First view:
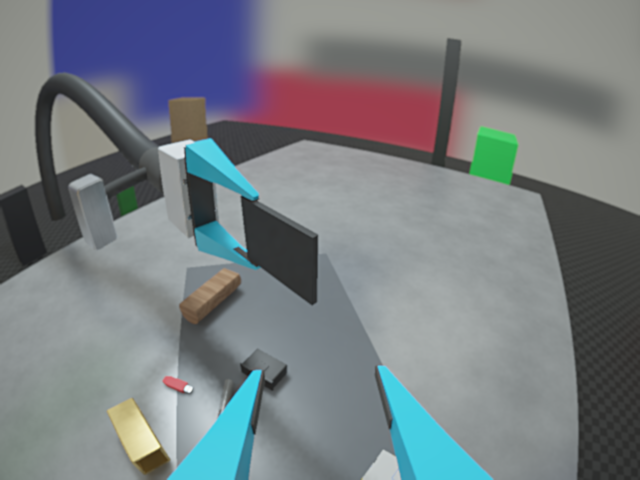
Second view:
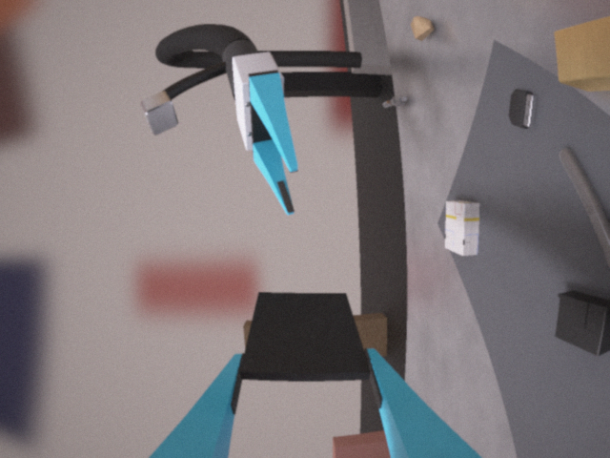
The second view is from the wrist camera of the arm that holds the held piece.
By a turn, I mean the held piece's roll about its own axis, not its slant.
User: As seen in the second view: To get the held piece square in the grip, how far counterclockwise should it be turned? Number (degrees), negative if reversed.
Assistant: 3
